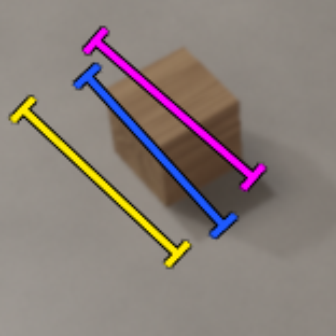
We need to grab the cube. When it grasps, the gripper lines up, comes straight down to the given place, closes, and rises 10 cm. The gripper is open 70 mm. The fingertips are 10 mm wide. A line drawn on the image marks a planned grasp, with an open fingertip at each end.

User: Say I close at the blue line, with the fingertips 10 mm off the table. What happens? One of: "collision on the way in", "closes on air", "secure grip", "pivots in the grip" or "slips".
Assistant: secure grip
